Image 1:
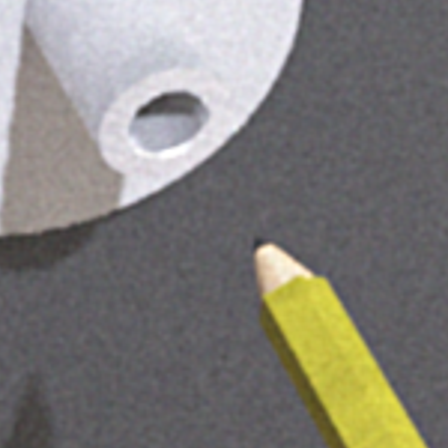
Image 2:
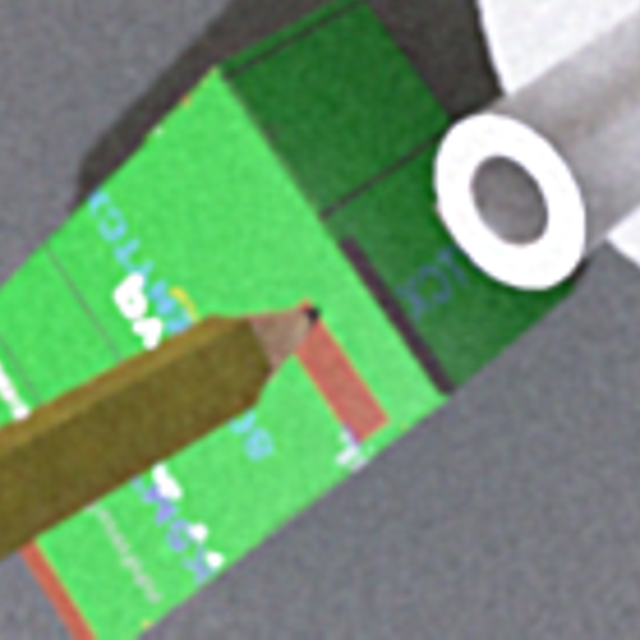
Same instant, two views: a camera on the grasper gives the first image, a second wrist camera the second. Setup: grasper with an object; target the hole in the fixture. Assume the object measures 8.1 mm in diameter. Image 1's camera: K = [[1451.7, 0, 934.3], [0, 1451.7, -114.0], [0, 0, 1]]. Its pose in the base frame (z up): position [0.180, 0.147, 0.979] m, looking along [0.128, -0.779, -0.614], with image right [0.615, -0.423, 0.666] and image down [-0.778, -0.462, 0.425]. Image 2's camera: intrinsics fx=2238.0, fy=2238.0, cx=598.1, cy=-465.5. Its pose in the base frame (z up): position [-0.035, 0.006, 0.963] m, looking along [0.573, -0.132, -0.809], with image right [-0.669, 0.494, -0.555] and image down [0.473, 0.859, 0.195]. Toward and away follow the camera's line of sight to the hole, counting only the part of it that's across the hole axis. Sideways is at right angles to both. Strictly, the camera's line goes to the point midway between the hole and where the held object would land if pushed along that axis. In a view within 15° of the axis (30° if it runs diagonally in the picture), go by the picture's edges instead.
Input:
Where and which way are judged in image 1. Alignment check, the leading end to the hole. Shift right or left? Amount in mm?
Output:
left, 1.1 mm

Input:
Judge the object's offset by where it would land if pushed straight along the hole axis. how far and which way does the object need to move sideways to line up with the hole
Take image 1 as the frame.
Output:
1.1 mm left

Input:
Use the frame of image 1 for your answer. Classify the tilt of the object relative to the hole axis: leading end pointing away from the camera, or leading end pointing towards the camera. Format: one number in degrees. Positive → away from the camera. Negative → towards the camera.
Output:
-7

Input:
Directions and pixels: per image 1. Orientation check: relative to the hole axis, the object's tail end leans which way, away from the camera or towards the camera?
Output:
away

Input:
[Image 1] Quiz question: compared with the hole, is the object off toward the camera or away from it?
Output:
Away from it

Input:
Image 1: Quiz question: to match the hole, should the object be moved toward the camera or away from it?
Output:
Toward it
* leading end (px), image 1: [256, 238]
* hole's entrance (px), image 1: [169, 123]
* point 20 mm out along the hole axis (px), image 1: [225, 210]
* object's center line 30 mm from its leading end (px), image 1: [362, 423]
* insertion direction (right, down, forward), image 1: [-0.67, -0.42, 0.61]
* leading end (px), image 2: [318, 311]
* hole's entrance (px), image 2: [508, 201]
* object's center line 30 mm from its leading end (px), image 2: [57, 460]
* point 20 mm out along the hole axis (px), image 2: [372, 302]
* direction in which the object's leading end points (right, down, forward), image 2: [0.53, -0.07, 0.84]
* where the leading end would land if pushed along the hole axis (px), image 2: [496, 182]
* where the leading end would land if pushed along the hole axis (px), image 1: [183, 127]
